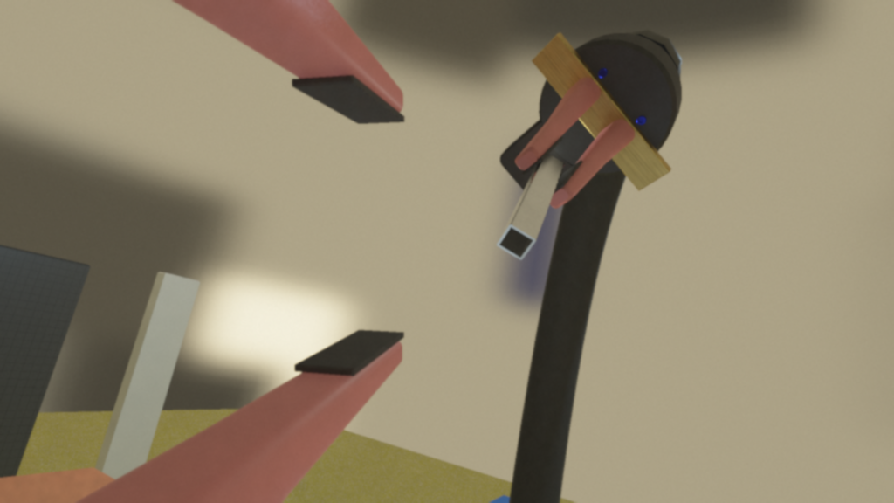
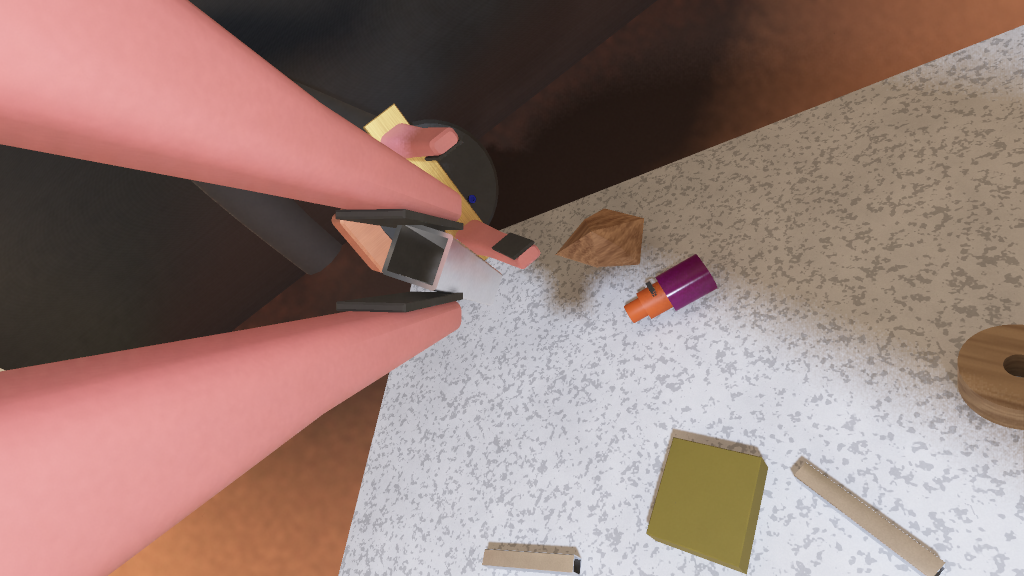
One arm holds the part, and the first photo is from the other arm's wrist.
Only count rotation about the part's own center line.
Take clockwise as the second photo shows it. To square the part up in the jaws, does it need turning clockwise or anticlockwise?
anticlockwise
